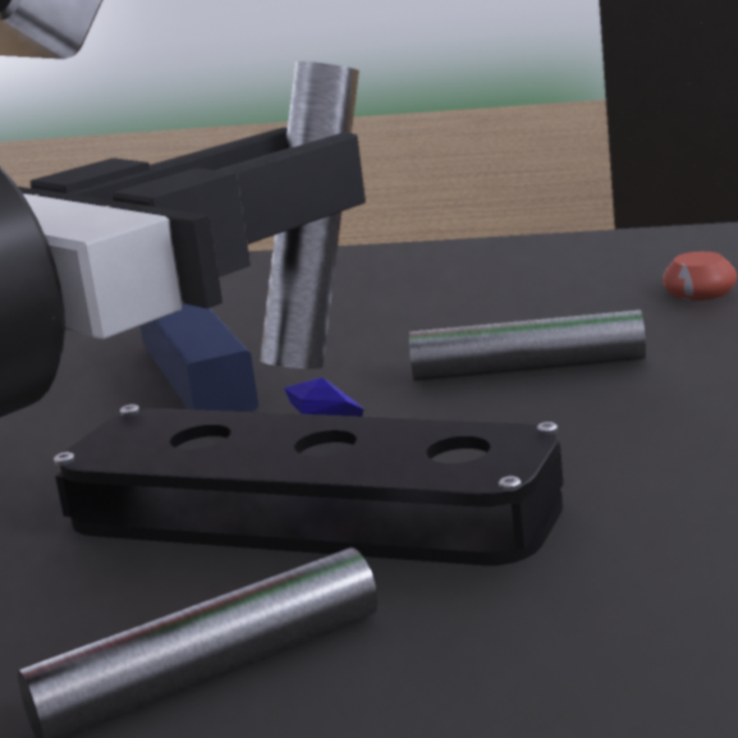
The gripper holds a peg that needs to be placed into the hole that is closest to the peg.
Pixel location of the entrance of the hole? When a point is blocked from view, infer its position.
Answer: [325, 442]
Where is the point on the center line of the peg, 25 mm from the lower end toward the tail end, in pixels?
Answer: [300, 287]
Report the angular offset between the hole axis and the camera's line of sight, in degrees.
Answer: 67
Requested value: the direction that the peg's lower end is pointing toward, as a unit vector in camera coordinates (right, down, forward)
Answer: [-0.13, 0.99, 0.04]
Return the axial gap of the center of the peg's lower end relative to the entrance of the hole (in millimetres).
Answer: 32.4
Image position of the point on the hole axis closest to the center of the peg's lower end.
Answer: [312, 352]
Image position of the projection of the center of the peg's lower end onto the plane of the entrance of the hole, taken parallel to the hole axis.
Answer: [304, 455]
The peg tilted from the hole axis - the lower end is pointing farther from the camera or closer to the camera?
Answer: closer
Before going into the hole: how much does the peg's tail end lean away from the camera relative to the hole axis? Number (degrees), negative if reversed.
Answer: +13
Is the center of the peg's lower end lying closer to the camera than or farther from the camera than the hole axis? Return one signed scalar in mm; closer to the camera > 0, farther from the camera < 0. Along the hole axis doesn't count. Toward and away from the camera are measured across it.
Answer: +7.6
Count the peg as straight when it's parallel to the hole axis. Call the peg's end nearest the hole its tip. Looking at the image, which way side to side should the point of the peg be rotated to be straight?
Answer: Right
